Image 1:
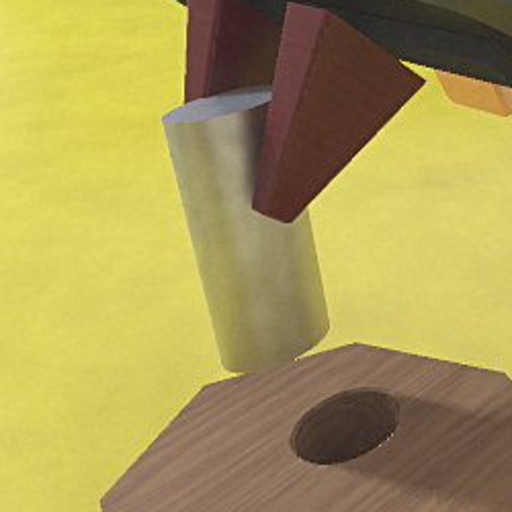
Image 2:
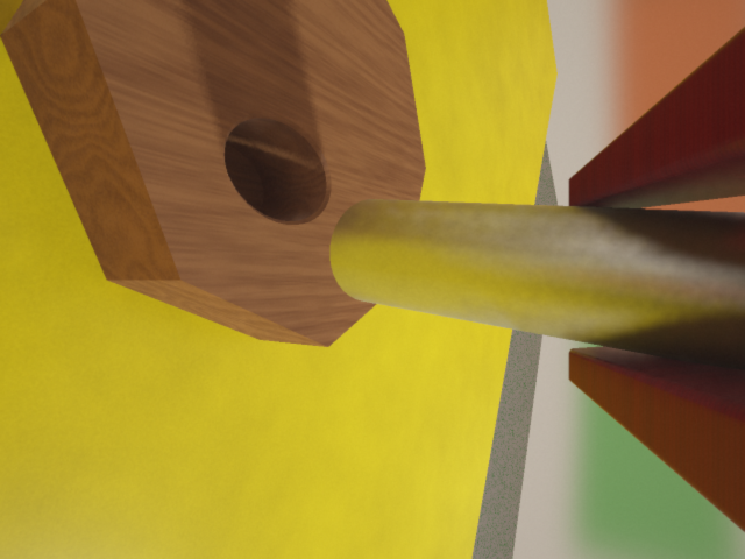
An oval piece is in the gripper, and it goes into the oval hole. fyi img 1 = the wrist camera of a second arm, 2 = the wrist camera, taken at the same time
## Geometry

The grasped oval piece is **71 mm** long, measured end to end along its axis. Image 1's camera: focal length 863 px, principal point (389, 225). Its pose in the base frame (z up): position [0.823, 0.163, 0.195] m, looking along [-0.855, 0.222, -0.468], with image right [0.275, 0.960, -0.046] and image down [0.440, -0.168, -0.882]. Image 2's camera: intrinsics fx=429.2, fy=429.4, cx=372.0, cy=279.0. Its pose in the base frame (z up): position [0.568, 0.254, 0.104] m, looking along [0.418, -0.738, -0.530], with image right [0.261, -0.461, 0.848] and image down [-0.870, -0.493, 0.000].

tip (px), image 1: (277, 342)
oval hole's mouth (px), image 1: (348, 423)
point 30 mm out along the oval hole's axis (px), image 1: (340, 338)
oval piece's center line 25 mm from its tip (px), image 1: (260, 264)
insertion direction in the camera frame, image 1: [0.05, 0.88, 0.47]
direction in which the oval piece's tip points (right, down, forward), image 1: [0.14, 0.91, 0.38]
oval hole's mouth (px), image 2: (285, 171)
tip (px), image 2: (375, 251)
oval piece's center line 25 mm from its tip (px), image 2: (477, 262)
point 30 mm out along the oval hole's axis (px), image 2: (388, 152)
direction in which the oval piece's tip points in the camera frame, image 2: [-0.84, -0.13, 0.53]
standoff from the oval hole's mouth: 22.6 mm
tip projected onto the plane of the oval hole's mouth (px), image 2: (303, 254)
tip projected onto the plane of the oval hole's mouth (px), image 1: (285, 404)

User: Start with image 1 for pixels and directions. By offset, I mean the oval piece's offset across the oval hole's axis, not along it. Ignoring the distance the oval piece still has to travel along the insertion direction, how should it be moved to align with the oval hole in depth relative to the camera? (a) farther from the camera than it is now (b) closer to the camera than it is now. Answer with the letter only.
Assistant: b

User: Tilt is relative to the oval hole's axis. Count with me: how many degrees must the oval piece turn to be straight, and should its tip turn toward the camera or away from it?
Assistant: 6 degrees, away from the camera.

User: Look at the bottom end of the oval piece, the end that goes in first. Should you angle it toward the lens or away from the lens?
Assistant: away

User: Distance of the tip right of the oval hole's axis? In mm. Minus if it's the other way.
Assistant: -17.8
